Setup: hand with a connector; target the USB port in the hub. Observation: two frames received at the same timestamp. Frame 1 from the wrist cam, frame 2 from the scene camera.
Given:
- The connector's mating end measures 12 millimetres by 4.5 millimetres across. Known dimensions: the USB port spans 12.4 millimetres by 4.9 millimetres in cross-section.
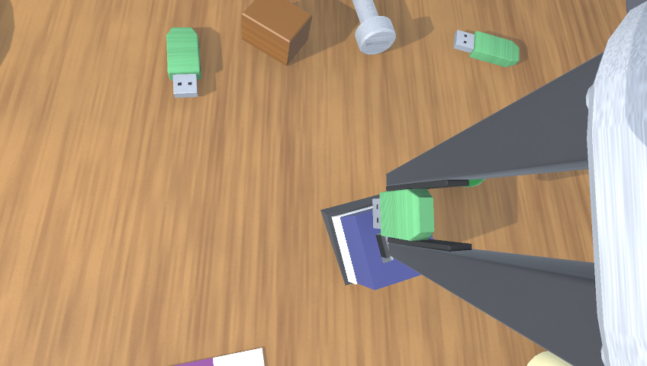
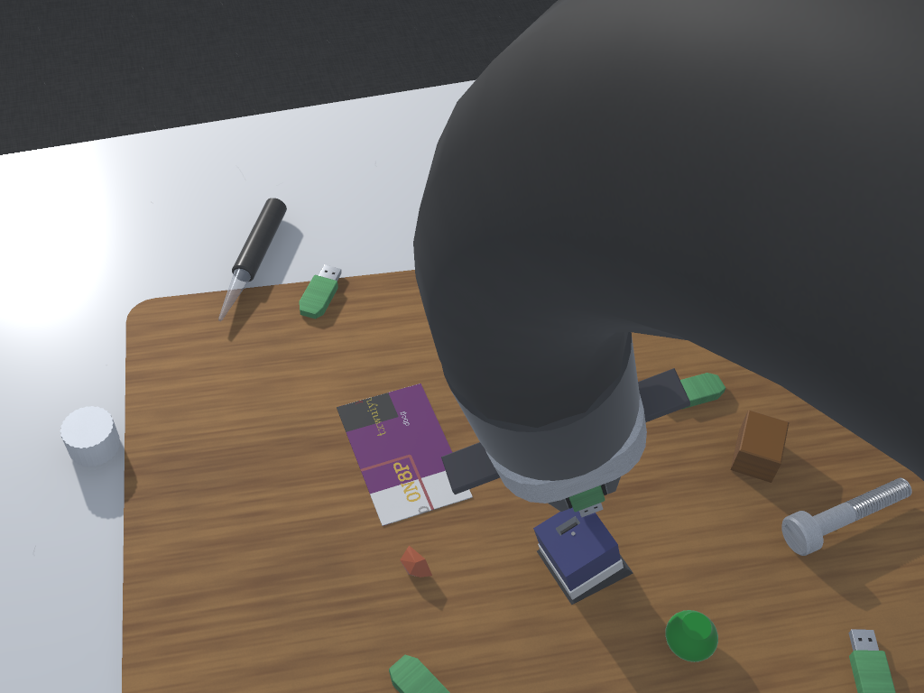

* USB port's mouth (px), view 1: (384, 247)
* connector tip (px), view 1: (377, 213)
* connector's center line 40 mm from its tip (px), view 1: (422, 214)
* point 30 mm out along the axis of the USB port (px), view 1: (417, 250)
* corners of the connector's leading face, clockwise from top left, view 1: (372, 198), (382, 198), (383, 227), (373, 228)
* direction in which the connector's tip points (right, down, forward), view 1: [-0.23, 0.06, 0.97]
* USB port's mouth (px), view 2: (567, 525)
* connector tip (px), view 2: (590, 509)
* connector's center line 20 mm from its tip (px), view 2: (585, 494)
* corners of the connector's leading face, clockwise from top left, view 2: (578, 510), (600, 502), (603, 509), (581, 517)
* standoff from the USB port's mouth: 2 mm
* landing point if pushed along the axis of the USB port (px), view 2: (591, 511)
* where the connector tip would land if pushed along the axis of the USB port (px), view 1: (375, 213)
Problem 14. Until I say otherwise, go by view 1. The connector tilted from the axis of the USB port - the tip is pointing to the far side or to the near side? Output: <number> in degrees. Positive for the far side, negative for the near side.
1
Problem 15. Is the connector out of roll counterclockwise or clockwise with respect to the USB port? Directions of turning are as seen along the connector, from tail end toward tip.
clockwise
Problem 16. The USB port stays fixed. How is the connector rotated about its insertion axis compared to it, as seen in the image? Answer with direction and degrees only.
clockwise 13 degrees
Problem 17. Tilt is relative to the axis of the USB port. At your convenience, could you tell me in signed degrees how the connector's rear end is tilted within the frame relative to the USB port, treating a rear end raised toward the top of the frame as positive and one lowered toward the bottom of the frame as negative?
-3°
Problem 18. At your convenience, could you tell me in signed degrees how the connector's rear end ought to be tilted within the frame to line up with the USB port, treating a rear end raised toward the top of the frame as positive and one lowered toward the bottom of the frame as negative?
+3°
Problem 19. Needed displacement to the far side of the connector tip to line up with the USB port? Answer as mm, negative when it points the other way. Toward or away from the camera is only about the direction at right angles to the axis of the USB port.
4
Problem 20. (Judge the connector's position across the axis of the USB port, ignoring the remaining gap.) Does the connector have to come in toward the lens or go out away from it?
out
